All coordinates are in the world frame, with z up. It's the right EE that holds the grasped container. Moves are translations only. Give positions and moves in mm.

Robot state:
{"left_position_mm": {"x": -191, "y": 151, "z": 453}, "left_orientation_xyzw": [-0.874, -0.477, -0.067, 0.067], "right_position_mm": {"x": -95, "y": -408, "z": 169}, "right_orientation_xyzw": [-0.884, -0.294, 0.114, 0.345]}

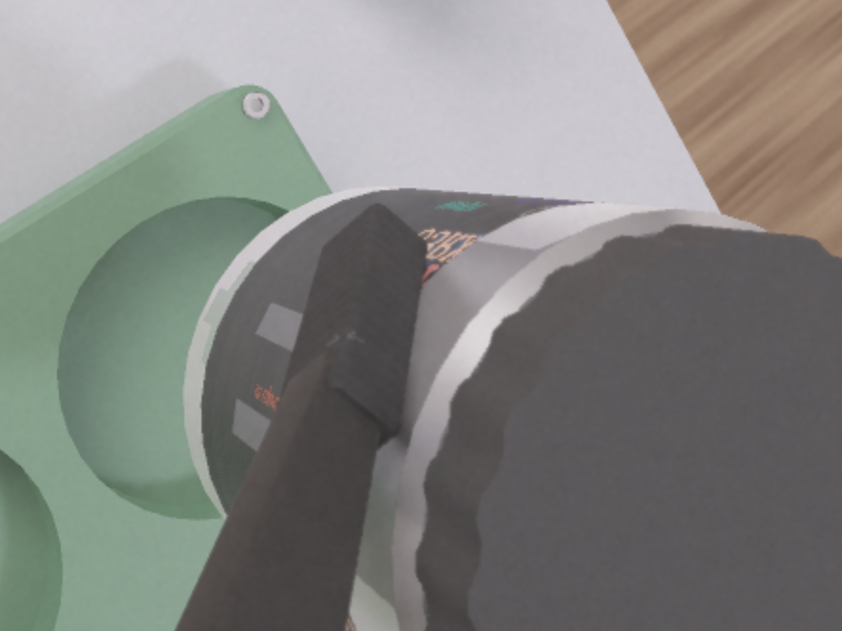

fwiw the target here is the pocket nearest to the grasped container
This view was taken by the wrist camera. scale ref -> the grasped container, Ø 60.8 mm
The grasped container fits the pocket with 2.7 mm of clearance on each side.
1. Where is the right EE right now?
{"x": -95, "y": -408, "z": 169}
